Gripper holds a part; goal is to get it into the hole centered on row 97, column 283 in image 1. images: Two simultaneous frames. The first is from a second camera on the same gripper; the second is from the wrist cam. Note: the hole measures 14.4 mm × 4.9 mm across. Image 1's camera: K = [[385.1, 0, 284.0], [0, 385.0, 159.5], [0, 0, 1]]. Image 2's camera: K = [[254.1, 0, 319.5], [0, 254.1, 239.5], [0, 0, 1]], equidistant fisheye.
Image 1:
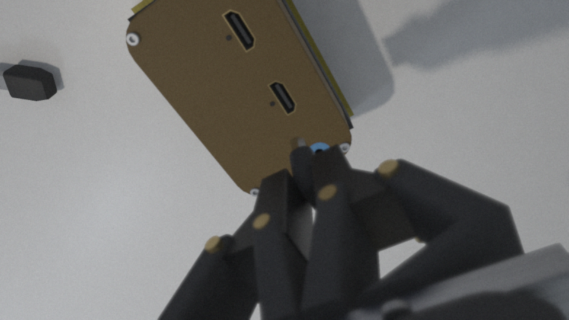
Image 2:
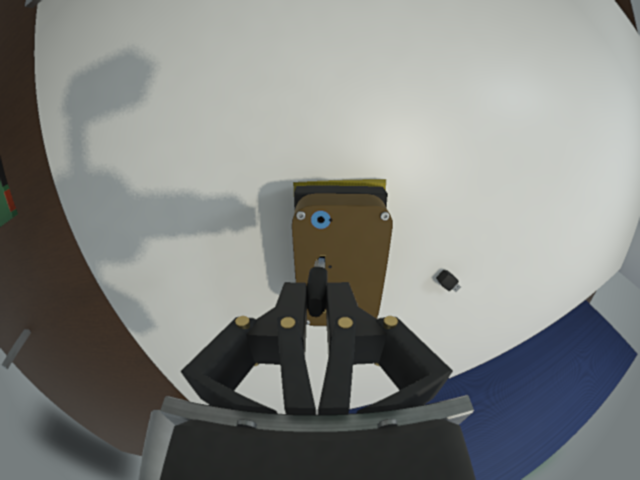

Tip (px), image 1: [304, 151]
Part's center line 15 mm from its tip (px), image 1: [310, 175]
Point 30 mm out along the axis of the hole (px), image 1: [286, 133]
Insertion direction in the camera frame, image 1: [-0.03, -0.53, 0.84]
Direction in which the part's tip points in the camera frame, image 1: [-0.08, -0.53, 0.84]
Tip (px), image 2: [319, 270]
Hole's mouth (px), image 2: [321, 266]
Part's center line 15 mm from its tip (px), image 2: [317, 289]
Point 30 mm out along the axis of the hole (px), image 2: [320, 300]
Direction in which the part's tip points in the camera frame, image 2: [0.07, -0.45, 0.89]
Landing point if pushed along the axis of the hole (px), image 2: [320, 247]
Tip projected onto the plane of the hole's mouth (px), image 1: [300, 122]

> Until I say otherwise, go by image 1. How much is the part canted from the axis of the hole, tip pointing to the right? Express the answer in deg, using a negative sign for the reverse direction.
-3

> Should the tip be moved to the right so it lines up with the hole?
No

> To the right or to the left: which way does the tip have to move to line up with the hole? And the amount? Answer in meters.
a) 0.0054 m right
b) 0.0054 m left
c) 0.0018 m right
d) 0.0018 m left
b

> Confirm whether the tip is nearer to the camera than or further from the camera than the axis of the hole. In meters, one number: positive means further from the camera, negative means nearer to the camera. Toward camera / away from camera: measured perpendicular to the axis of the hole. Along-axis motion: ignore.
+0.0119

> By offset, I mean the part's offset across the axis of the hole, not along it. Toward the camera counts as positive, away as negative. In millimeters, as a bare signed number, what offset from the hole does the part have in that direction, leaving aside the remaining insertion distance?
-11.9
